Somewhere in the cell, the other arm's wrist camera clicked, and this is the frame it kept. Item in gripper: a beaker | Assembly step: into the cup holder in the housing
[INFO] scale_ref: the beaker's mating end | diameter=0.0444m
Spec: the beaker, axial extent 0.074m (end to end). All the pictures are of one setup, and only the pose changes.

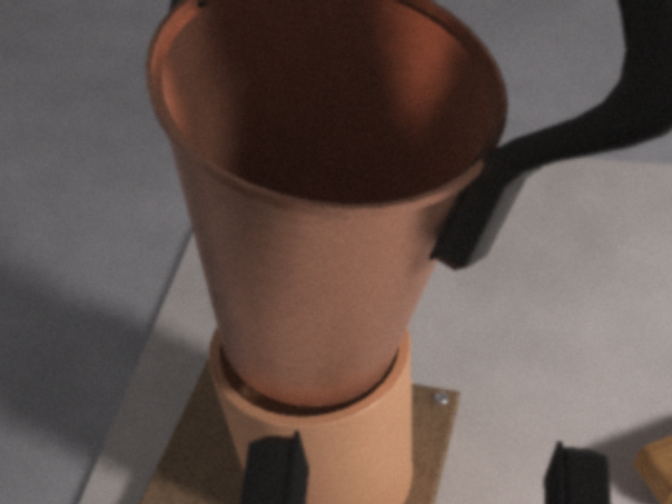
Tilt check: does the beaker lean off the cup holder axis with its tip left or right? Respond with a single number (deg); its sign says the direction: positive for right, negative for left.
-9
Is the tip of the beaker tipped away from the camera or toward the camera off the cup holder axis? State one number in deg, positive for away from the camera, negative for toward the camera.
+7
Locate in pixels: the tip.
[309, 332]
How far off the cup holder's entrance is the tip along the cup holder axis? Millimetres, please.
4.4 mm

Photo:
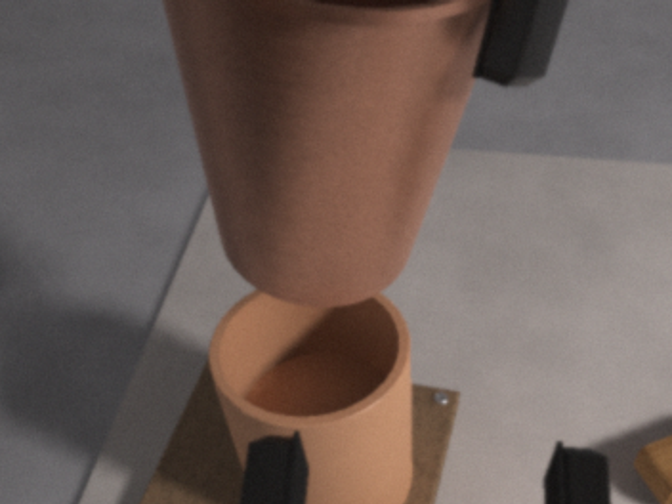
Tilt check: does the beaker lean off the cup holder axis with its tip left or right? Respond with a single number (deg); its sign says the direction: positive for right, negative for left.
-8
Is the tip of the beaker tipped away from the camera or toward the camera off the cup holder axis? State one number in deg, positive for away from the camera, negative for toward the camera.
+6
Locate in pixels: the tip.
[317, 231]
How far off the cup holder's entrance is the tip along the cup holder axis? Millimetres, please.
30.6 mm

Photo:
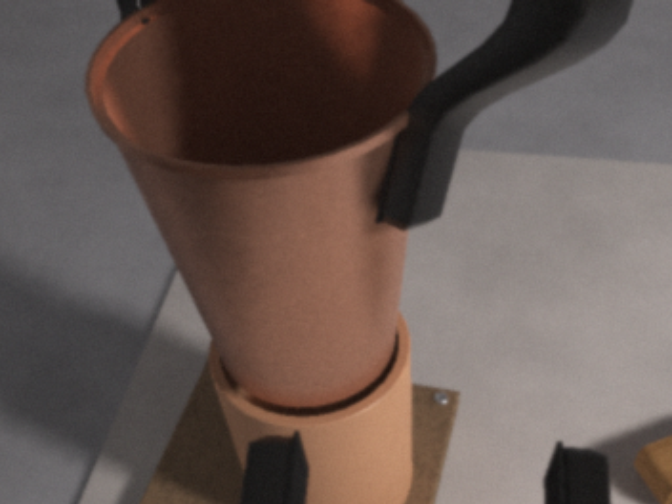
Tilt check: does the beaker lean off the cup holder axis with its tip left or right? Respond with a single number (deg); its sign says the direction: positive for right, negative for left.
0
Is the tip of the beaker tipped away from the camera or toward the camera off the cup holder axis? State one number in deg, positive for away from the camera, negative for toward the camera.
0
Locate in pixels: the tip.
[308, 338]
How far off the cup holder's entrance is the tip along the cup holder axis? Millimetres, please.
2.5 mm

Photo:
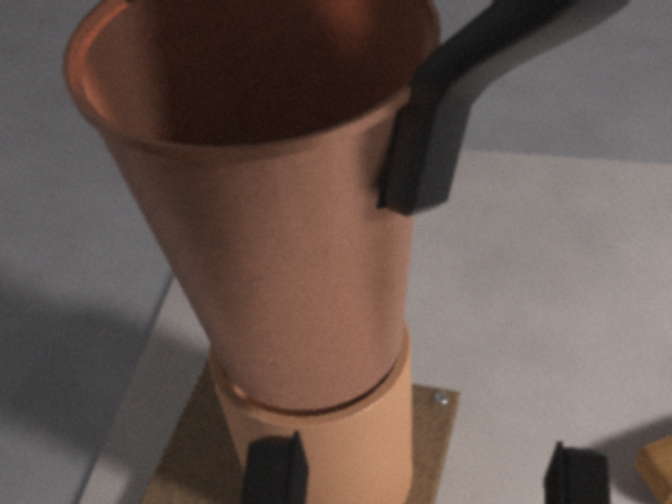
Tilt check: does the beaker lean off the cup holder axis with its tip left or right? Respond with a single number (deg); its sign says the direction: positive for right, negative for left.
+1
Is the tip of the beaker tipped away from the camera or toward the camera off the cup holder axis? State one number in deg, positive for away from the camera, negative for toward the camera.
-1
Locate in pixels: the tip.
[311, 337]
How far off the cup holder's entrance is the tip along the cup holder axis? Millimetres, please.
10.6 mm

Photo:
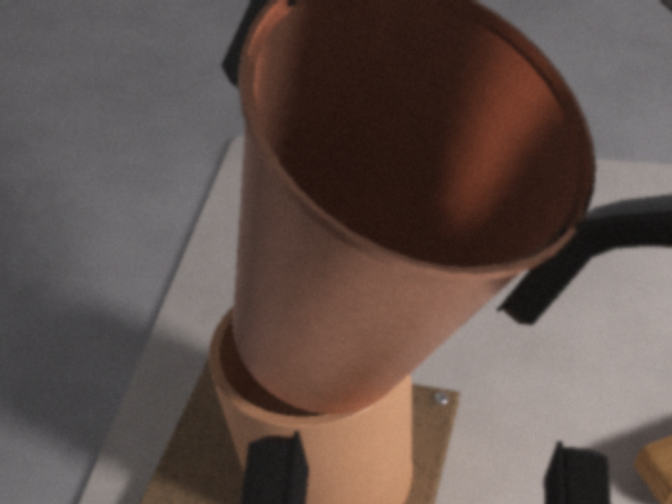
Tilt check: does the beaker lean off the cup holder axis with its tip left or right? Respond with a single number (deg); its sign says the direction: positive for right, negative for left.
-18
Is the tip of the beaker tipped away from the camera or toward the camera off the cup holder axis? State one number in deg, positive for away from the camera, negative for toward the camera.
+15
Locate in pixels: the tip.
[323, 332]
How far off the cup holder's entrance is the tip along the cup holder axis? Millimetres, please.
8.8 mm

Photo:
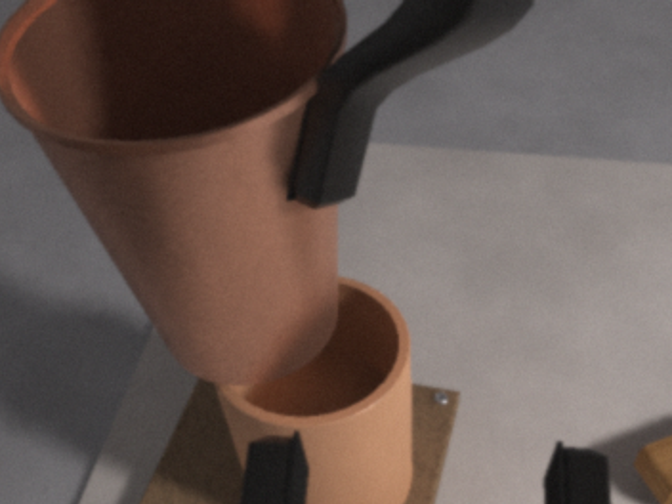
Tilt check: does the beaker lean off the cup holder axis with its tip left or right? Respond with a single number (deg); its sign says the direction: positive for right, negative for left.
+1
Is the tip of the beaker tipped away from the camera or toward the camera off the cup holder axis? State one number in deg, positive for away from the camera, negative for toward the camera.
+1
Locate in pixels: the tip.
[250, 315]
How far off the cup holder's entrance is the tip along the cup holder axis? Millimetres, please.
7.0 mm

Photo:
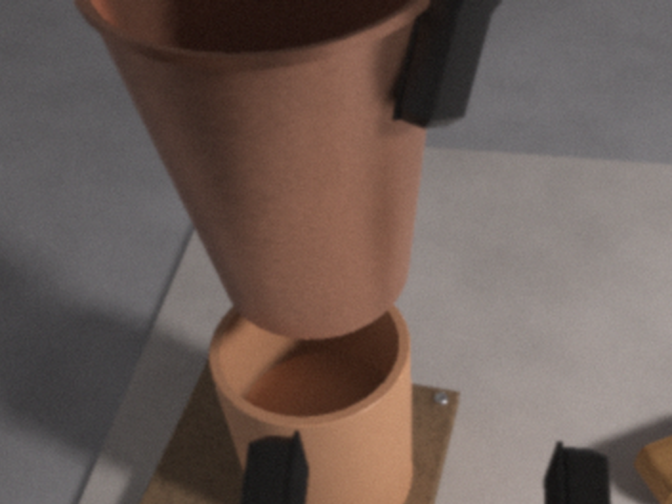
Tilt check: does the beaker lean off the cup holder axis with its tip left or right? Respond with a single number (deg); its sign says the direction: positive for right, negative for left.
+1
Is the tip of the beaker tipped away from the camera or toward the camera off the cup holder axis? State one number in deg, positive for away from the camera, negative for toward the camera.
+3
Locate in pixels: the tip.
[316, 266]
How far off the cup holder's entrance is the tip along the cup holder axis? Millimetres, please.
22.3 mm

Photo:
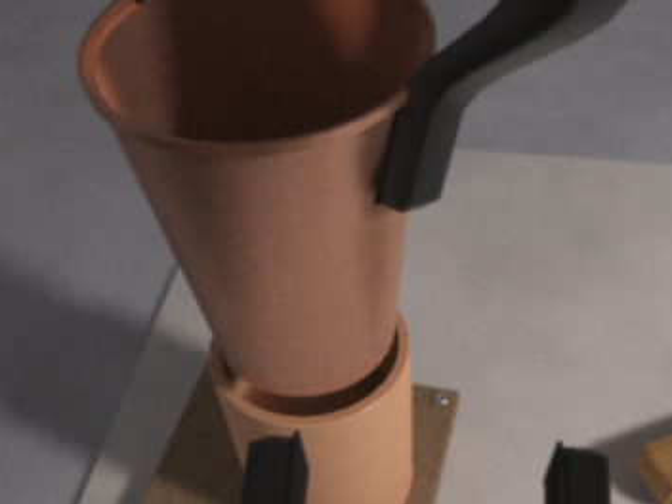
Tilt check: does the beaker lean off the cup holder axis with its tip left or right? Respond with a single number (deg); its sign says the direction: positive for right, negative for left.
0
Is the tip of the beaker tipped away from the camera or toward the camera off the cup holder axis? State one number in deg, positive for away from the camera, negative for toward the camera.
0
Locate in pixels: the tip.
[307, 327]
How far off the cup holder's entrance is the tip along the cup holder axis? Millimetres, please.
6.3 mm
